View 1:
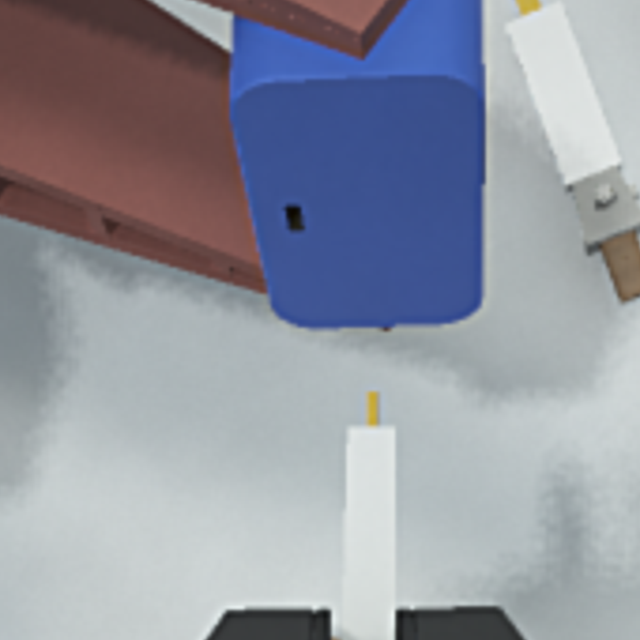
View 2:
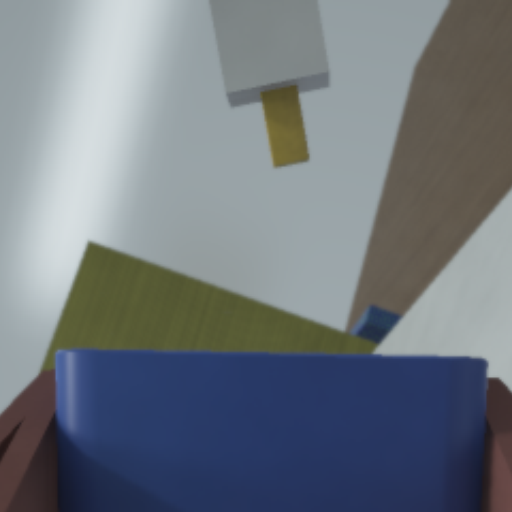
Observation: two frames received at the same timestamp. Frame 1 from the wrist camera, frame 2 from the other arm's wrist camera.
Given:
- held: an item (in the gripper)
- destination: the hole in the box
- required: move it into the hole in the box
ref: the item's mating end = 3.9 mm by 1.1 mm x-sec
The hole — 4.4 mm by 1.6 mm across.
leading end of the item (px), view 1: x=372, y=403
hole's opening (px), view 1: x=294, y=218
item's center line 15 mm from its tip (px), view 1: x=370, y=529
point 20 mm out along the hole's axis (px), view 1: x=291, y=396
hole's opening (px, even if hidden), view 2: x=269, y=354
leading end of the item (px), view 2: x=291, y=163
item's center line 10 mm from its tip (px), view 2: x=273, y=62
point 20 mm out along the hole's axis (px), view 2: x=272, y=139
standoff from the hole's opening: 19.9 mm
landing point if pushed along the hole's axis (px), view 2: x=287, y=359
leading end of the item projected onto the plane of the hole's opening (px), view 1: x=373, y=226

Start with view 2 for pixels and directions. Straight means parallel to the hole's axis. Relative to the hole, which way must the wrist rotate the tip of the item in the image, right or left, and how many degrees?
Left, 11 degrees

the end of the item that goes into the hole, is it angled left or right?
right

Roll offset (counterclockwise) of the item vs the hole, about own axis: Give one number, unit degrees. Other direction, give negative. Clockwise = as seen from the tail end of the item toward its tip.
-3

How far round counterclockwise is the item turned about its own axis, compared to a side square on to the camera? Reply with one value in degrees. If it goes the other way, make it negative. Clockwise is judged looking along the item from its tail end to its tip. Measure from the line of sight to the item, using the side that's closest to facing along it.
+1

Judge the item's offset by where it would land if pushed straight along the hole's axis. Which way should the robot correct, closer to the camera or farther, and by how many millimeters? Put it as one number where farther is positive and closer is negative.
-7.7 mm

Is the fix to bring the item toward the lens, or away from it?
Toward the lens, 7.7 mm.

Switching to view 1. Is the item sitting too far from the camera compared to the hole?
Yes

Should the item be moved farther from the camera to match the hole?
No

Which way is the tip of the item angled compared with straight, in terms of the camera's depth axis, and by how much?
Away from the camera, 11°

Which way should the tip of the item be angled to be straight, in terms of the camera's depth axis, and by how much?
Toward the camera, 11°
